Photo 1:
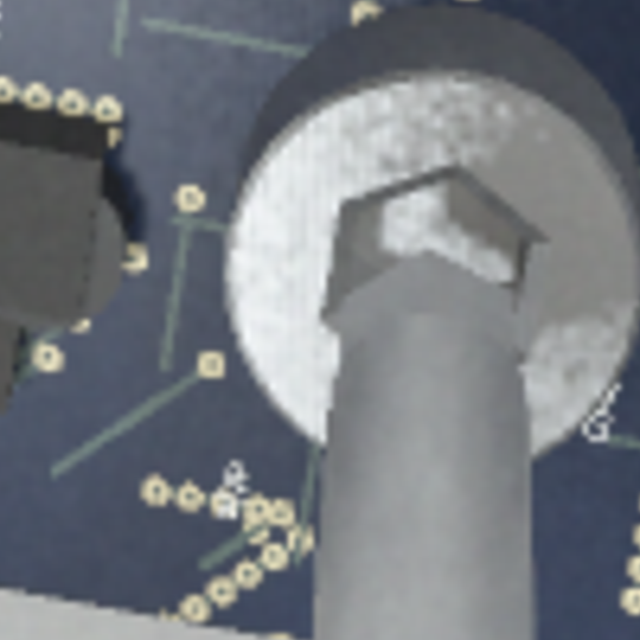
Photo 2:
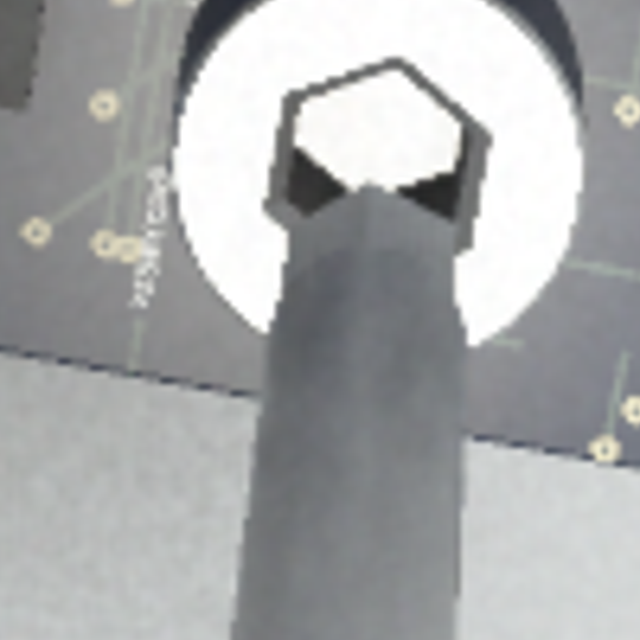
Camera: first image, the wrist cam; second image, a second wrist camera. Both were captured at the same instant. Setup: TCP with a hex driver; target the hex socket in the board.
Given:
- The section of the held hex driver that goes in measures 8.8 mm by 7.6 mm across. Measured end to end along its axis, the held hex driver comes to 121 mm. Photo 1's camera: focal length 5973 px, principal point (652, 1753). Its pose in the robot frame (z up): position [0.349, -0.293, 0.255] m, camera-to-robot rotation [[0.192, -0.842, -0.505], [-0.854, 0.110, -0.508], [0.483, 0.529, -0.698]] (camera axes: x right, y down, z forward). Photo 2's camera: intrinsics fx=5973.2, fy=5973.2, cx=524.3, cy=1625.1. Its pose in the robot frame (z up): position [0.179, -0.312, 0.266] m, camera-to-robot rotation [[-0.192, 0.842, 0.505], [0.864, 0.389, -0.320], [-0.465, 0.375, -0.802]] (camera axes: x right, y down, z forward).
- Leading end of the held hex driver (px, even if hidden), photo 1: (430, 339)
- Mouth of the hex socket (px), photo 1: (435, 282)
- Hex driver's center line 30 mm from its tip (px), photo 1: (424, 574)
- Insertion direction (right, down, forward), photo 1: [-0.01, -0.52, 0.86]
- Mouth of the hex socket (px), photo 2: (377, 173)
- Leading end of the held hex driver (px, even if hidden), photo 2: (373, 271)
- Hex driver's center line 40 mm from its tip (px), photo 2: (348, 591)
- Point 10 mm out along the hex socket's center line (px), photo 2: (375, 241)
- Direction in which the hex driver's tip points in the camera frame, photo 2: [0.00, -0.51, 0.86]
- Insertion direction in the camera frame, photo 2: [-0.01, -0.52, 0.86]
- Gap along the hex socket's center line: 11 mm
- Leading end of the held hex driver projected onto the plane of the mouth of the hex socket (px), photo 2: (376, 192)
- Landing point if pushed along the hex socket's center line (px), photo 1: (436, 262)
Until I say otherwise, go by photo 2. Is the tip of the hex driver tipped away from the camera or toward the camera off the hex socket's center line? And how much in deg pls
0°
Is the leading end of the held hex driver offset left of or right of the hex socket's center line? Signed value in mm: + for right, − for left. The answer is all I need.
0
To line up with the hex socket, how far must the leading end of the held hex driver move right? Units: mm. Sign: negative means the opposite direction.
0
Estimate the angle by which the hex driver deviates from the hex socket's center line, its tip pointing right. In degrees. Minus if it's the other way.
1
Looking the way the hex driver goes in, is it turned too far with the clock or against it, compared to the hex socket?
Against it
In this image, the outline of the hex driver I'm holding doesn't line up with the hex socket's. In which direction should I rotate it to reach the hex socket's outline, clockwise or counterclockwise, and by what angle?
Clockwise, 12°.
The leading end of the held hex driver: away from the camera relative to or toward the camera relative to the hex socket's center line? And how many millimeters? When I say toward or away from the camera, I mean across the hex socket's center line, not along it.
Away, 1 mm
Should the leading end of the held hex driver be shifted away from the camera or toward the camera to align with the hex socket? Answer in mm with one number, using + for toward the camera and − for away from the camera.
1
